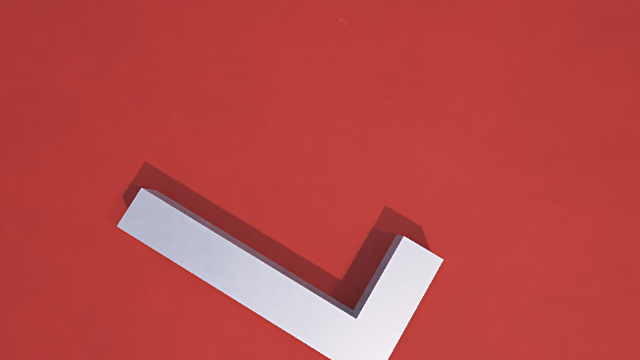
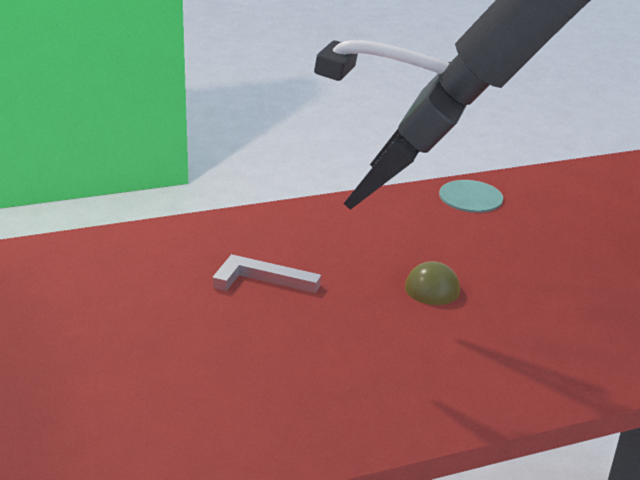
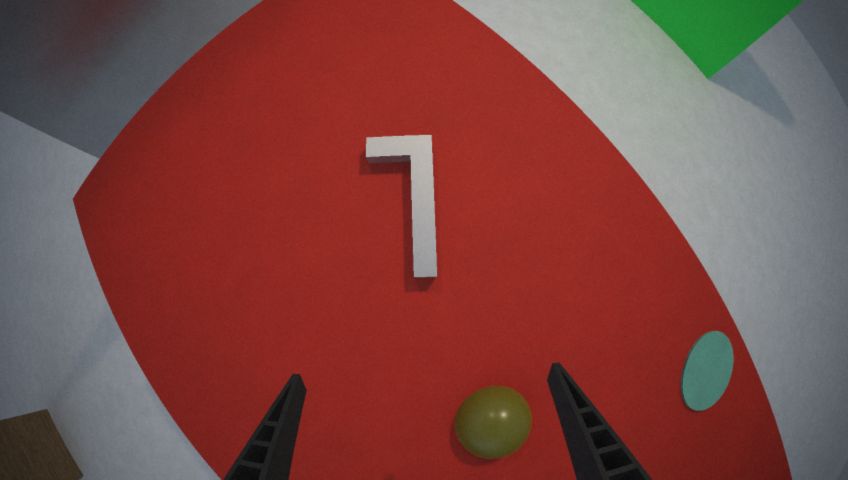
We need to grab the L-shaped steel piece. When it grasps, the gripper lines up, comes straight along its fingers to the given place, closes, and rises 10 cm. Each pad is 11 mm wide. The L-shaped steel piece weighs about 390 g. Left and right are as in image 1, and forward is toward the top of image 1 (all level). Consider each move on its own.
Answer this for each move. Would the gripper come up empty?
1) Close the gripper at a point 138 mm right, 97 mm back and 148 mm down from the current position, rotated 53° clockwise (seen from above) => Yes.
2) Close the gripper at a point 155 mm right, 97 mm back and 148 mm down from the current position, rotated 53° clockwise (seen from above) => Yes.
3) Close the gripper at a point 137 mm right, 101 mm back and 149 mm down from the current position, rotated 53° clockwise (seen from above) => Yes.
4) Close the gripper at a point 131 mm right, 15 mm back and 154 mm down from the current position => Yes.
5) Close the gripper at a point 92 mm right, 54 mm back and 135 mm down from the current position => Yes.
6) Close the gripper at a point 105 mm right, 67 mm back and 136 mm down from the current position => Yes.
